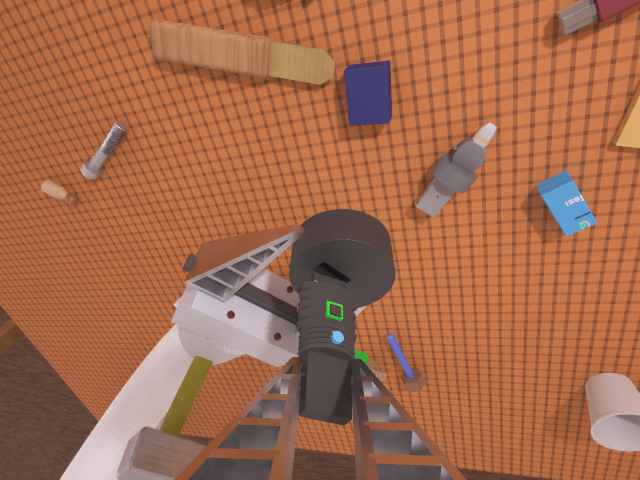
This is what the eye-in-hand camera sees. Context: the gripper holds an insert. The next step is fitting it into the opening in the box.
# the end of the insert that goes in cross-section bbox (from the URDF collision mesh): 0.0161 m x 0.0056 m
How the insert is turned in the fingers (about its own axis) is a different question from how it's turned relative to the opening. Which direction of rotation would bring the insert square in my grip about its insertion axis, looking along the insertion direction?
Counterclockwise

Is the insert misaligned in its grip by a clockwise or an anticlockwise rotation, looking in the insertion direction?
Clockwise

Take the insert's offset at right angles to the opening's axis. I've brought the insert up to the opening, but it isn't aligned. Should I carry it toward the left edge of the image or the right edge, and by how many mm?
The right edge, 1.9 mm

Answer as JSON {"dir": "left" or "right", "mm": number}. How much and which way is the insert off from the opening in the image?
{"dir": "left", "mm": 1.9}

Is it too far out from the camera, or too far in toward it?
Too far out from the camera, 2.1 mm.

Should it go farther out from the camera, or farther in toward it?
Farther in toward the camera, 2.1 mm.

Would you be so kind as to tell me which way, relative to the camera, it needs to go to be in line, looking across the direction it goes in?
Toward the camera

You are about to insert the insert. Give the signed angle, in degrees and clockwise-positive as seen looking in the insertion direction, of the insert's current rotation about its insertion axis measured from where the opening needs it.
-19.1°
